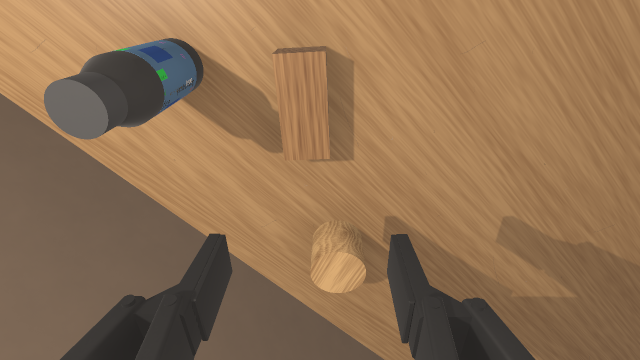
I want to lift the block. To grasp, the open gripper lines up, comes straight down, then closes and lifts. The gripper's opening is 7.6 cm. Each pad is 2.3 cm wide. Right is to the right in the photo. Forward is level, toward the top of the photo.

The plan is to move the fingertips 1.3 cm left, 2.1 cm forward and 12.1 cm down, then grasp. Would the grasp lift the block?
Yes.
